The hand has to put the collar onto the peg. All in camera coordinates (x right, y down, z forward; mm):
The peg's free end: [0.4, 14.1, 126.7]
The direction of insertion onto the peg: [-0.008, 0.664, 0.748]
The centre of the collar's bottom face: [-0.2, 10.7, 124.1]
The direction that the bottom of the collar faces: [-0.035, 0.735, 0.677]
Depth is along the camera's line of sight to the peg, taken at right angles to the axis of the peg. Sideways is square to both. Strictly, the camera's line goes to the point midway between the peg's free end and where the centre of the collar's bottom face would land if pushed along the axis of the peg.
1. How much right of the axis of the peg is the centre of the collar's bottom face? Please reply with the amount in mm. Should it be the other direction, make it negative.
-0.6

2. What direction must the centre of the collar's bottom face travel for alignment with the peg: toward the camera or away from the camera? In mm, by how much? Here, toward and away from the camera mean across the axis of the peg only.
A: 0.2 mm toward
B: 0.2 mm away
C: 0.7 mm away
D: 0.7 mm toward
D

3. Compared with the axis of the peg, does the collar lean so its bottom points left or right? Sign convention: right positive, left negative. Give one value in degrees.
-1

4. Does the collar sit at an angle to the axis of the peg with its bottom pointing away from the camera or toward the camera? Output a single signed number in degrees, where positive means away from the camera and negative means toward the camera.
-6
